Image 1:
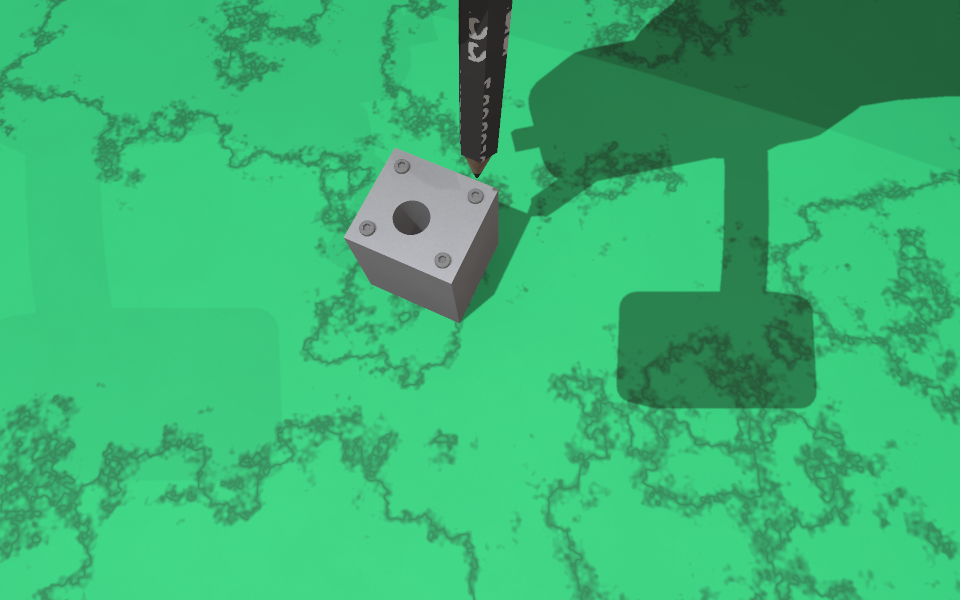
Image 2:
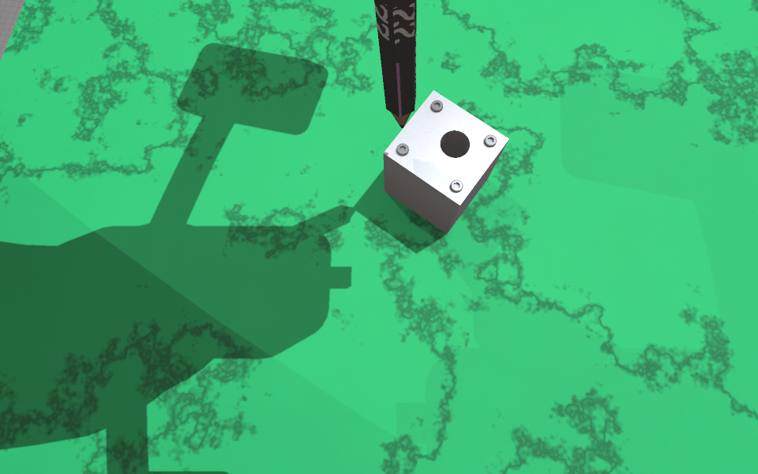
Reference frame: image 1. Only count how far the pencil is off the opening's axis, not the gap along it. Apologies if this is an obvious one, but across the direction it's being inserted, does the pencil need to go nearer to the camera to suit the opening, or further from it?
nearer

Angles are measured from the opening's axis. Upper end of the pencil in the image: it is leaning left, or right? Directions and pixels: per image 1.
right

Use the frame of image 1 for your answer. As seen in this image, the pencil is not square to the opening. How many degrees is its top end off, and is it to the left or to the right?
3 degrees, to the right

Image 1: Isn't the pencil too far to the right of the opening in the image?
Yes

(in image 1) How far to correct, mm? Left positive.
21 mm

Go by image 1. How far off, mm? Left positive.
-21 mm
